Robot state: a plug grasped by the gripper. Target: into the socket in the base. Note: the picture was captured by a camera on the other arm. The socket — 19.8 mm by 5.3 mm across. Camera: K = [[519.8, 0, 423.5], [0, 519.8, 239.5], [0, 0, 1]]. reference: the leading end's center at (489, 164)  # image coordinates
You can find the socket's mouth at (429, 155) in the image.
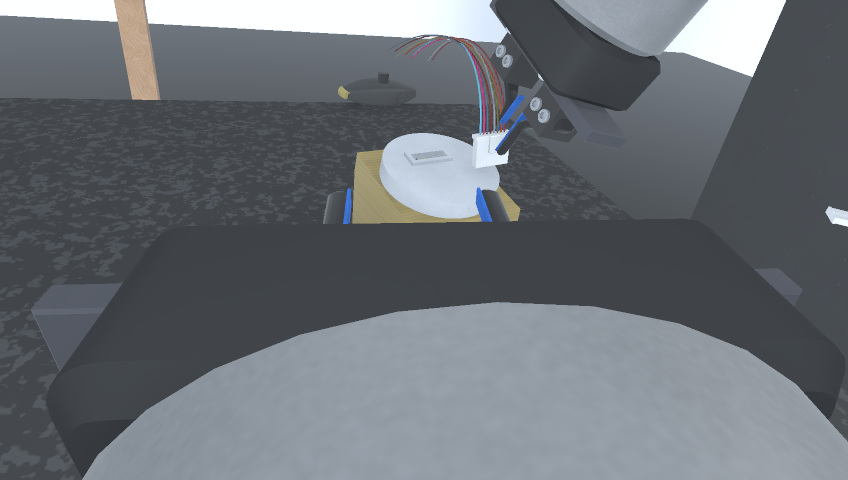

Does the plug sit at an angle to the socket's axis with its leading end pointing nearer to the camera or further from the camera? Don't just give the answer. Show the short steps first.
Leading end at (489, 164)
10 mm back along its center line: (491, 146)
If it were straight, that would be at (495, 148)
The difference has a component of 1.2 px further from the camera
At about 0.95 px/mm, that's 1.2 / 0.95 = 1.3 mm
Its rear end leans asin(1.3 / 10) = 7° that way, so its leading end points nearer to the camera
So: Nearer

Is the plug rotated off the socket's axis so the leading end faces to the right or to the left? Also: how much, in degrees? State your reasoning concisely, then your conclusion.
Leading end at (489, 164)
10 mm back along its center line: (491, 146)
If it were straight, that would be at (495, 148)
The difference has a component of 4.3 px to the left
At about 1.93 px/mm, that's 4.3 / 1.93 = 2.2 mm
Its rear end leans asin(2.2 / 10) = 13° that way, so its leading end points to the right
So: Right, 13 deg

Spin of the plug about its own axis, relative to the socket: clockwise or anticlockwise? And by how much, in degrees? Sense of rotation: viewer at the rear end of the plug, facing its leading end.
Clockwise, 7 deg

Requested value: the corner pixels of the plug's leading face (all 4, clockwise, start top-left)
(471, 165), (503, 160), (507, 163), (475, 168)

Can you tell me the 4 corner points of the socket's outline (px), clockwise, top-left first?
(410, 154), (442, 150), (447, 155), (415, 159)

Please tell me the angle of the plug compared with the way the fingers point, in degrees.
30 deg

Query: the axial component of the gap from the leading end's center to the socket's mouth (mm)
2.2 mm

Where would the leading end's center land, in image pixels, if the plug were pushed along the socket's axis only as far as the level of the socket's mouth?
(488, 167)
